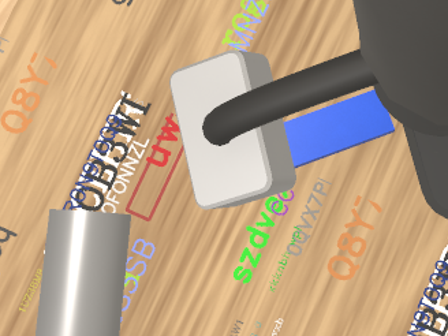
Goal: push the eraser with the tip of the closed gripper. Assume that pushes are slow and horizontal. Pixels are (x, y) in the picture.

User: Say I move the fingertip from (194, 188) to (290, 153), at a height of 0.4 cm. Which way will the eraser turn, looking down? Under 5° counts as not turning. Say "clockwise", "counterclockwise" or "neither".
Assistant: neither
